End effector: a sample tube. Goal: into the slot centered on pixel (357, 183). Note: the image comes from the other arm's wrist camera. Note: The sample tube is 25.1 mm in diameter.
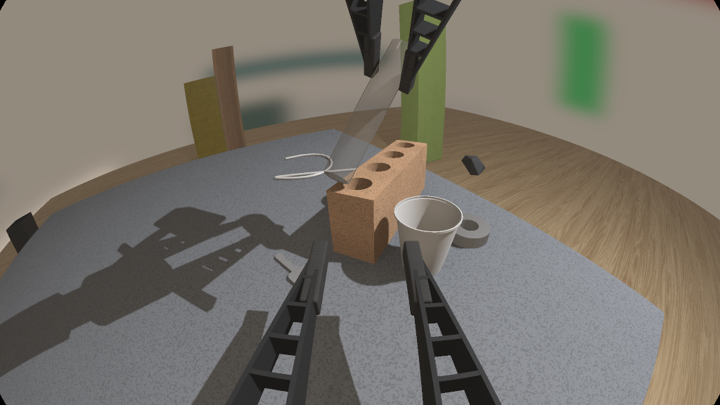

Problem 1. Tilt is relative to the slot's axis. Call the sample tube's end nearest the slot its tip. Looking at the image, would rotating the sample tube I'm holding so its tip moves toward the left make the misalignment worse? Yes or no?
Yes

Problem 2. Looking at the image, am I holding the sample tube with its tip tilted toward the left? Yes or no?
Yes

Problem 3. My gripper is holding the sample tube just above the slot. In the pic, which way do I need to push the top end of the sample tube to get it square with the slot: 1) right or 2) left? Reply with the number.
2

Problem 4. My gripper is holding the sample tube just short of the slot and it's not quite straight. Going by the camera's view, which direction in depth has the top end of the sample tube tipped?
Away from the camera

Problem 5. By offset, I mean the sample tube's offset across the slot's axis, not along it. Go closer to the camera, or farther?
Farther.

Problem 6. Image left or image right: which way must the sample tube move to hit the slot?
Image right
